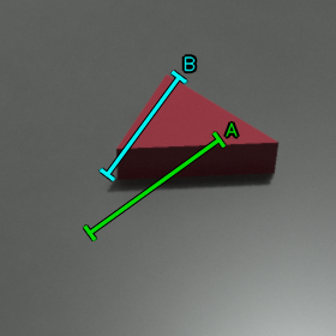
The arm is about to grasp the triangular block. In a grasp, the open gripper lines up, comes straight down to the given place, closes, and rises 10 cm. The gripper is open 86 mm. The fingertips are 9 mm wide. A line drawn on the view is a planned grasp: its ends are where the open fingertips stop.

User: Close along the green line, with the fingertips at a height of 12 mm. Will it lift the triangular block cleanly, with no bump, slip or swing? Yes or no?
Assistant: No
